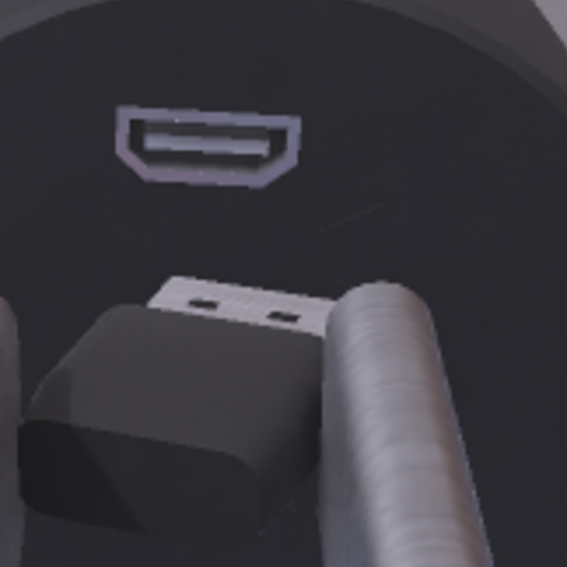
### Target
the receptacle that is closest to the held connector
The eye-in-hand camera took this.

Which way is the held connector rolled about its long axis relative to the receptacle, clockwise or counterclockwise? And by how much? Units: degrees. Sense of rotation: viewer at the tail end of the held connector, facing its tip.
4 degrees counterclockwise
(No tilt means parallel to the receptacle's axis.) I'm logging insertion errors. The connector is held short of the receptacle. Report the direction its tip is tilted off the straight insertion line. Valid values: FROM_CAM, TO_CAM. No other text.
FROM_CAM
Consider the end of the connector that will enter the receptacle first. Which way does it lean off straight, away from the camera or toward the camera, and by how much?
Away from the camera, 3°
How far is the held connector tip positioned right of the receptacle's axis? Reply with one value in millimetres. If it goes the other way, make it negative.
3
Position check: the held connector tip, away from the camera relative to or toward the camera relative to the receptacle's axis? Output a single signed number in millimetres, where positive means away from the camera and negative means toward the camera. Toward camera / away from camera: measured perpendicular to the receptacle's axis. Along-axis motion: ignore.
1
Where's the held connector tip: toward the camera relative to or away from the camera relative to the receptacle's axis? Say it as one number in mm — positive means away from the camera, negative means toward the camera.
1
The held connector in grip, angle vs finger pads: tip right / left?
right
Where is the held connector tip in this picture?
(260, 314)
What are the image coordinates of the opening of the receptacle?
(207, 148)
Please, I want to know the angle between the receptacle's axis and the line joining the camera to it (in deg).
22
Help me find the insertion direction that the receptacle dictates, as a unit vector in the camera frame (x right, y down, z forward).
[0.00, -0.46, 0.89]
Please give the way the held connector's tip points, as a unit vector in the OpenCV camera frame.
[0.34, -0.41, 0.84]
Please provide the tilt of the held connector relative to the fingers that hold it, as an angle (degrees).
20
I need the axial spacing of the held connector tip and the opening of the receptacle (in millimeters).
32
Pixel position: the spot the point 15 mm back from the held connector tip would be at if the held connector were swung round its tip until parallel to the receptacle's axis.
(269, 413)
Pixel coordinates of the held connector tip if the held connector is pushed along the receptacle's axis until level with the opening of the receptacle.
(245, 153)
